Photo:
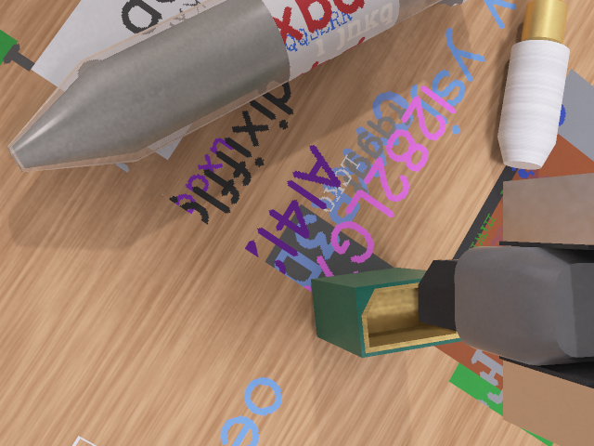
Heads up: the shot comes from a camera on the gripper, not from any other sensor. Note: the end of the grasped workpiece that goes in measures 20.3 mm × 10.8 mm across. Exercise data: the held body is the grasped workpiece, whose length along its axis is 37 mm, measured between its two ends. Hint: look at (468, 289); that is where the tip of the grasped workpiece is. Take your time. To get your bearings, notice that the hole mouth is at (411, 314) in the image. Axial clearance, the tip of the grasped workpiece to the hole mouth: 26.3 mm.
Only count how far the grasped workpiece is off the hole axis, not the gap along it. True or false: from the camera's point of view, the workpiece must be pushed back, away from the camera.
True

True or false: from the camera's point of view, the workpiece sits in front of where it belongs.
True
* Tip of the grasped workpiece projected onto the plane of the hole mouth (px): (407, 280)

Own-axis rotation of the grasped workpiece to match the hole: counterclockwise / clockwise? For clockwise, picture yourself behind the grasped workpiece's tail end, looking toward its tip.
Counterclockwise

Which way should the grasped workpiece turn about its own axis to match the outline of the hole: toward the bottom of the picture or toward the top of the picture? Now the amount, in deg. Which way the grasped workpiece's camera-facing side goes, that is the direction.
Down, 6 degrees
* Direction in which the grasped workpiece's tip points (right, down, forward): [-0.27, 0.02, 0.96]
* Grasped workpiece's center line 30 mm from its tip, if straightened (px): (577, 304)
